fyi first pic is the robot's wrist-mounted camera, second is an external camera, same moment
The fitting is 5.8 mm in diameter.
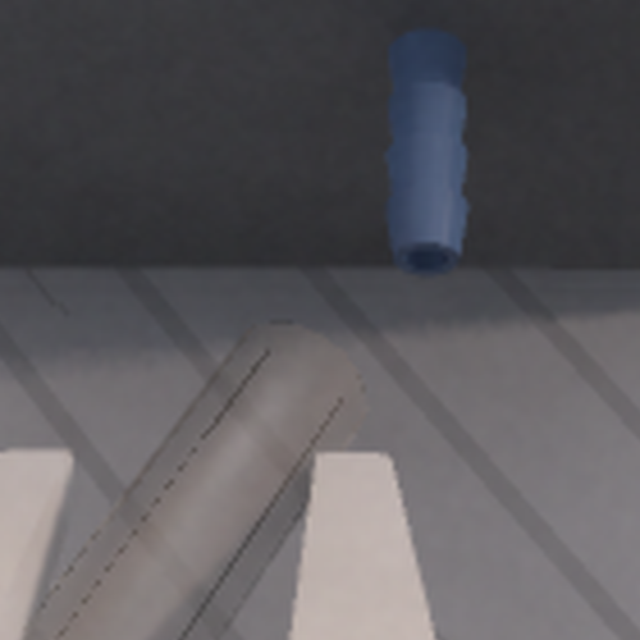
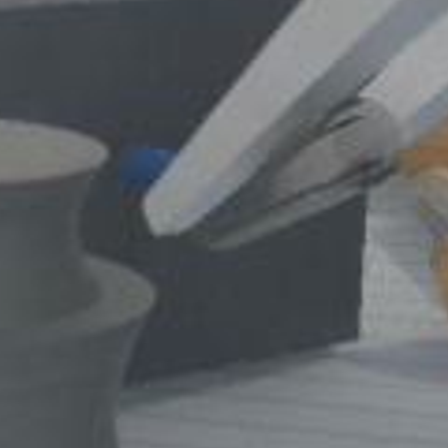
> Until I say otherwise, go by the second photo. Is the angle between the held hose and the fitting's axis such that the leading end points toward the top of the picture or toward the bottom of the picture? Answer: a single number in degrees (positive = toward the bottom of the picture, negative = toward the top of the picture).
13
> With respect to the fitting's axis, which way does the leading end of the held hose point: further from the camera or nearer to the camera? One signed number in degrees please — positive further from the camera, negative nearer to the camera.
28
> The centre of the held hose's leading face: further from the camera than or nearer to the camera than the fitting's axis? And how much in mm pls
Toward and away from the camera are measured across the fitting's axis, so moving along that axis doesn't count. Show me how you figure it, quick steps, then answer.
The second photo: leading end at (218, 211), fitting at (220, 188)
The first photo: leading end at (300, 381), fitting at (426, 259)
Let g be the gap along the axis, d the offset away from the second photo's camera, and s the offset downward in the second photo
s ≈ 2.9 mm
In the second photo it looks 0.6 mm out along the axis: 0.68 g + 0.74 d = 0.6
In the first photo it looks -8.4 mm across the axis (right is positive): 0.95 d - 0.31 s = -8.4
Solving: g = 9.5 mm, d = -7.9 mm
Answer: 7.9 mm nearer
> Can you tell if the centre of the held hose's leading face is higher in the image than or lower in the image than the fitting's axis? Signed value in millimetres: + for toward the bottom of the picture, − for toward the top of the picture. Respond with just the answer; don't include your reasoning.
2.9
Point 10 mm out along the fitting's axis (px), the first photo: (425, 386)
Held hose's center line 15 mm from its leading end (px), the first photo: (202, 522)
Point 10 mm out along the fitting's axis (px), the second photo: (271, 203)
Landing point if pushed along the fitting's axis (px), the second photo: (170, 197)
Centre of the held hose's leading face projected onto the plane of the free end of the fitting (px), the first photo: (304, 260)
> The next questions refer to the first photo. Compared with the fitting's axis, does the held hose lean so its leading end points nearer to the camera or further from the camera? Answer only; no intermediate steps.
Further
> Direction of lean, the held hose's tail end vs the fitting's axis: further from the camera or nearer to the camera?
Nearer
